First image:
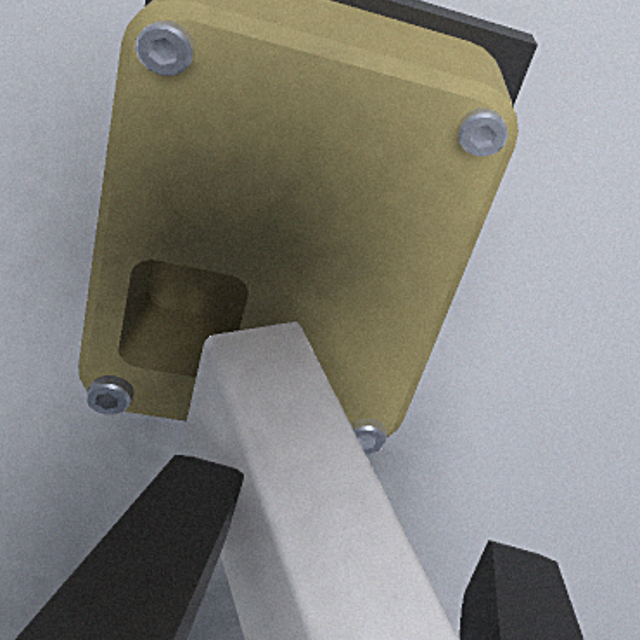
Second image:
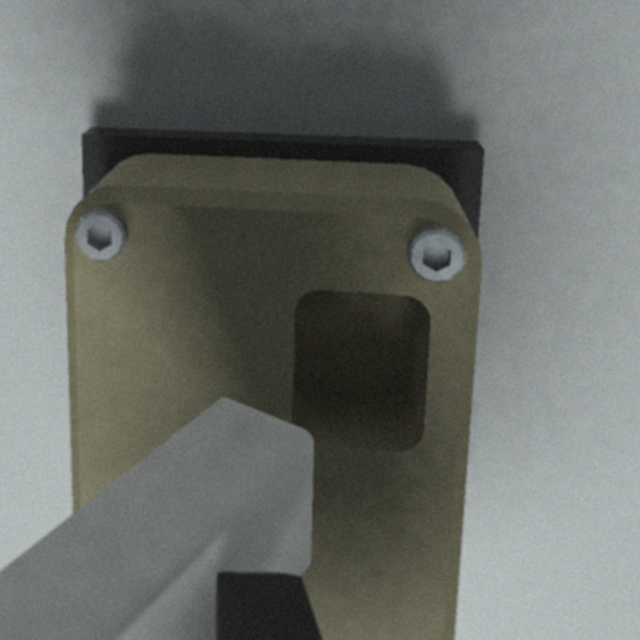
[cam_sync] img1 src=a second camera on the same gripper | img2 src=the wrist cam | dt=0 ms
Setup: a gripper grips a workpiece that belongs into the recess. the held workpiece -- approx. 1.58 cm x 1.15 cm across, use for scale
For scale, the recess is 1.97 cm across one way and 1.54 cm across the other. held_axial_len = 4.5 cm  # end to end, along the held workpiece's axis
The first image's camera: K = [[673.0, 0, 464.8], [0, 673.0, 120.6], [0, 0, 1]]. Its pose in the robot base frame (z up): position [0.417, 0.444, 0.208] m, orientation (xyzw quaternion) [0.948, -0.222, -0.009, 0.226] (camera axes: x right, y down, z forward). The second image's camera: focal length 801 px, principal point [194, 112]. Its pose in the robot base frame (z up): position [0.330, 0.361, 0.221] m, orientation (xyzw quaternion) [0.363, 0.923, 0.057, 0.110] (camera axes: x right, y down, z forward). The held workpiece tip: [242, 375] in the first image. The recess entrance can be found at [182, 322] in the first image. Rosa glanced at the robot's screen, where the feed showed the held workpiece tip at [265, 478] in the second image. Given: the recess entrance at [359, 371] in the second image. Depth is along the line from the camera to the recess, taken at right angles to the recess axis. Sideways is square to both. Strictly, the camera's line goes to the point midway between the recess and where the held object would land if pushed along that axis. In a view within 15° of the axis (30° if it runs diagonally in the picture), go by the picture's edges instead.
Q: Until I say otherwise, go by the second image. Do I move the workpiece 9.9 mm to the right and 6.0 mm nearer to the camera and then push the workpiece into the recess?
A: No. Swing the workpiece's rear end 28 degrees to the right, pivoting on its tip. Then make that move, and guide it straight in.
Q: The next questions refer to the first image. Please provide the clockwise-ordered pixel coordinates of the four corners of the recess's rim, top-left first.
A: [133, 255], [252, 279], [225, 382], [116, 363]
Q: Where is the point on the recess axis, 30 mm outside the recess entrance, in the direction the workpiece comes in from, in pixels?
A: [94, 533]
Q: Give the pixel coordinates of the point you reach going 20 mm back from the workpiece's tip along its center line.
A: [299, 522]
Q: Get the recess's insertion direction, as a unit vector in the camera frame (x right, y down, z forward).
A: [-0.08, -0.43, 0.90]
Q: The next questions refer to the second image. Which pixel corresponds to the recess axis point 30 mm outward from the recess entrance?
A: [372, 557]
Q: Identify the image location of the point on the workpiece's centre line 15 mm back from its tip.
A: [176, 567]
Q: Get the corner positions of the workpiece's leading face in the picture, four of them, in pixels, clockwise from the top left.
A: [220, 392], [315, 431], [312, 568], [220, 521]
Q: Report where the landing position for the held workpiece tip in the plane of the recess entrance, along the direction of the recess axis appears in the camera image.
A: [273, 411]
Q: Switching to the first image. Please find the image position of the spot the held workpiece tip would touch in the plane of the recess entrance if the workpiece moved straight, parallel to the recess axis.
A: [262, 303]
